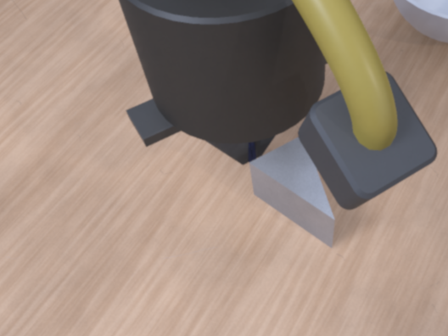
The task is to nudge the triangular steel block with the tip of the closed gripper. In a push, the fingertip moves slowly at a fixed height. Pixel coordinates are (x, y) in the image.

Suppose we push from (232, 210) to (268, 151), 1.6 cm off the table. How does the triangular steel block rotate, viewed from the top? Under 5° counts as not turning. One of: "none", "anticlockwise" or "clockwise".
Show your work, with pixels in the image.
In the image, it goes mostly up.
The center of mass is at (295, 187).
The push's line passes left of the center of mass.
Pushing up, left of the center of mass, turns it clockwise.
Answer: clockwise
